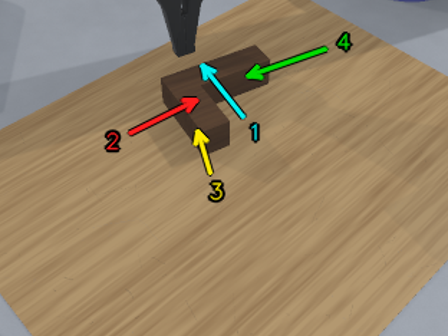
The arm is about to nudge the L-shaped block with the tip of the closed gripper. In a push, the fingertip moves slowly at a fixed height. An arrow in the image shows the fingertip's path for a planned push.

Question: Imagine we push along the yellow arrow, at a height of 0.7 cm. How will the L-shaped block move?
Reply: It slides, and turns clockwise by about 5° (seen from above).
